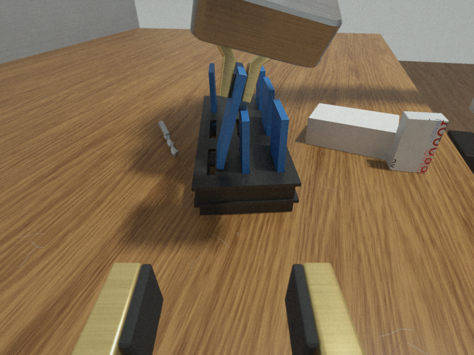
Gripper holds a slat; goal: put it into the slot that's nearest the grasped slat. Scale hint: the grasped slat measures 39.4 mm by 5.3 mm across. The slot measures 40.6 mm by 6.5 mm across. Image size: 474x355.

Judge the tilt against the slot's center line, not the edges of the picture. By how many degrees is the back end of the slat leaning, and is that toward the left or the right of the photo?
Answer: 15°, toward the right.

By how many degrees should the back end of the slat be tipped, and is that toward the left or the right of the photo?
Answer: 15°, toward the left.

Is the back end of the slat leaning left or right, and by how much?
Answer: Right, 15°

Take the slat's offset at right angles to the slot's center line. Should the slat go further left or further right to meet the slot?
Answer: left

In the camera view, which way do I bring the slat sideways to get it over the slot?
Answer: To the left

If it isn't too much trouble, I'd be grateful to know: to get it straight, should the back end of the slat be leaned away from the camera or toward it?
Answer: Toward

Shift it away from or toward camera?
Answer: Toward

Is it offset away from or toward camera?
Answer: Away
